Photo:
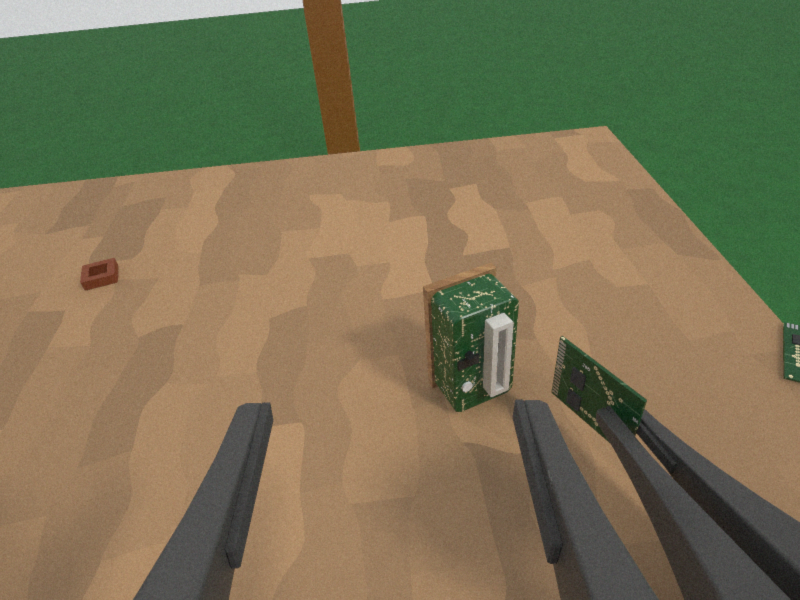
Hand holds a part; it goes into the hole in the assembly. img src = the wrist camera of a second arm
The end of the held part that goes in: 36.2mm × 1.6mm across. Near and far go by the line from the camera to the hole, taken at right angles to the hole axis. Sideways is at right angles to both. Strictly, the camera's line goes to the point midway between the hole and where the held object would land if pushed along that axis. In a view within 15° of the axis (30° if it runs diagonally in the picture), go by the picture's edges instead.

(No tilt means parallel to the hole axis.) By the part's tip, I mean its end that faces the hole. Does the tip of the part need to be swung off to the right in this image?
Yes.
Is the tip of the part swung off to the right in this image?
No.
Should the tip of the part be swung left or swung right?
It should be swung right.
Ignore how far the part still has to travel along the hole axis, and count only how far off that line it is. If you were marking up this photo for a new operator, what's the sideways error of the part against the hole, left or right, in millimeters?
Right, 17.3 mm
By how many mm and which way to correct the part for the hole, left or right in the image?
17.3 mm left
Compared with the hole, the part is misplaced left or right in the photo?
Right
